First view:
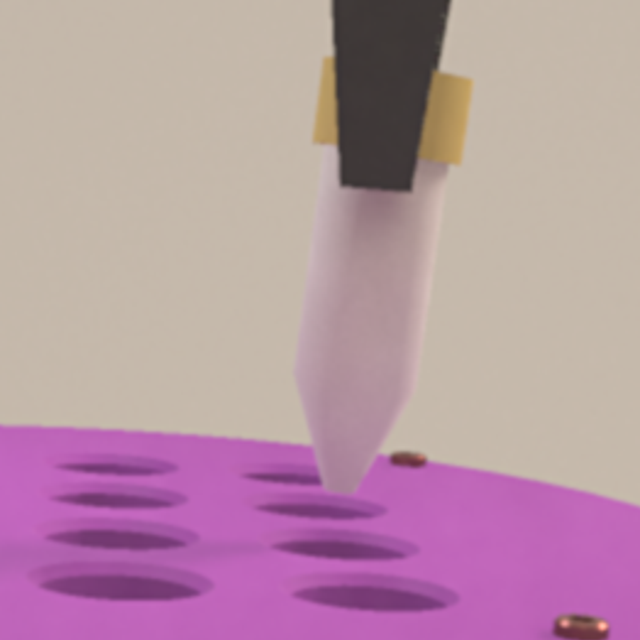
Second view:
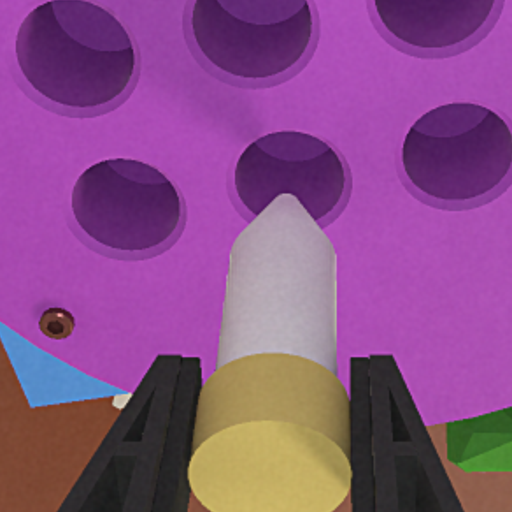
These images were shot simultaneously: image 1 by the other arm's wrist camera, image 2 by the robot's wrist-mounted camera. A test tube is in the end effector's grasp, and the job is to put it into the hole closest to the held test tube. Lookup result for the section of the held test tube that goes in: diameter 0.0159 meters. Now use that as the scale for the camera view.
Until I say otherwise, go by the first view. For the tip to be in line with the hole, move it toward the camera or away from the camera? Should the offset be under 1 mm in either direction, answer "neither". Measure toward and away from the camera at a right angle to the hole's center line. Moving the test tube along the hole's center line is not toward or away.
neither

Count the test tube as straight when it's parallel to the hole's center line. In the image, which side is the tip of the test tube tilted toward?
Left

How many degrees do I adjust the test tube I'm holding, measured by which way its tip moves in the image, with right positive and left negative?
3.9°
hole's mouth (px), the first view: (339, 543)
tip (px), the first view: (339, 490)
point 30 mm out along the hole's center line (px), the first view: (356, 313)
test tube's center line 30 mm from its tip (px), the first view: (371, 259)
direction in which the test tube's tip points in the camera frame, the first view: [-0.15, 0.97, 0.18]
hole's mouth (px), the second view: (289, 183)
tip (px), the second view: (286, 203)
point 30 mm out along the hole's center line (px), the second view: (280, 293)
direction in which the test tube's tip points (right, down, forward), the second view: [-0.01, -0.54, 0.84]
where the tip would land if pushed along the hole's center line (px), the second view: (288, 181)
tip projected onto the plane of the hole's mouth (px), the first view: (335, 543)
